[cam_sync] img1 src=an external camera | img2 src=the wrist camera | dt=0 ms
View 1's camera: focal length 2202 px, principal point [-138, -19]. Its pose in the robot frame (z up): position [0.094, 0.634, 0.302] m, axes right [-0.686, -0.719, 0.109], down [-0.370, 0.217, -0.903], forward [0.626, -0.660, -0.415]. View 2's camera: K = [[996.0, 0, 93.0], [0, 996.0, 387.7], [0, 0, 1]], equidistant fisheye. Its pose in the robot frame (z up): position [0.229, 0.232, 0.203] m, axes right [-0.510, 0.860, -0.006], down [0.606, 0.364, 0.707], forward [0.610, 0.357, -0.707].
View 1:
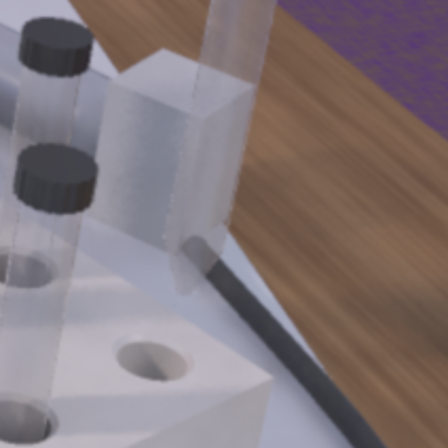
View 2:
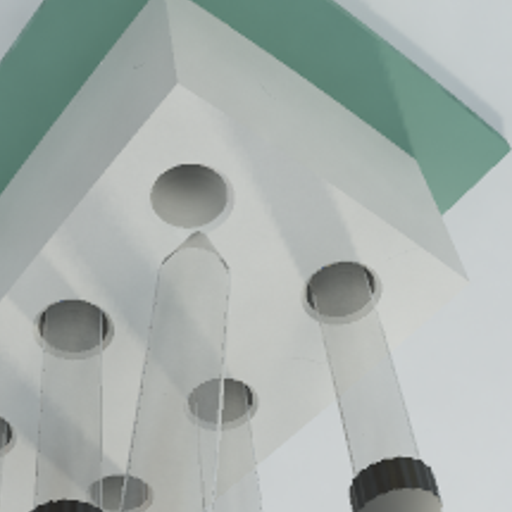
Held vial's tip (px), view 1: [183, 292]
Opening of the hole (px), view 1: [152, 356]
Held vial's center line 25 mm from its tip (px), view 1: [206, 181]
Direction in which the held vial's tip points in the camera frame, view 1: [-0.14, 0.95, 0.29]
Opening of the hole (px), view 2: [189, 200]
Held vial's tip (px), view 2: [199, 238]
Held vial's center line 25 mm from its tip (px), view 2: [188, 332]
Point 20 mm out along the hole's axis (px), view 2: [197, 264]
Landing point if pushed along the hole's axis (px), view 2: [192, 184]
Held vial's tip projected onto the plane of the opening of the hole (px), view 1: [169, 361]
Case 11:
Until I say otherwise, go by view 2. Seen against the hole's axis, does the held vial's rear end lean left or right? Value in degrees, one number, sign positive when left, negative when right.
8.0
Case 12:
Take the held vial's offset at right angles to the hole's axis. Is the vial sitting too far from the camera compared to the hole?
No
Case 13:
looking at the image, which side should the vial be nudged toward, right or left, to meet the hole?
left
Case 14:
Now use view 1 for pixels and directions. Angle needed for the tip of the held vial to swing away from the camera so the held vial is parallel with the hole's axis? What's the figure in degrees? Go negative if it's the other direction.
8.1
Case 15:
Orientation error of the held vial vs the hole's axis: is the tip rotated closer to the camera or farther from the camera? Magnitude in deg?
8.1° closer
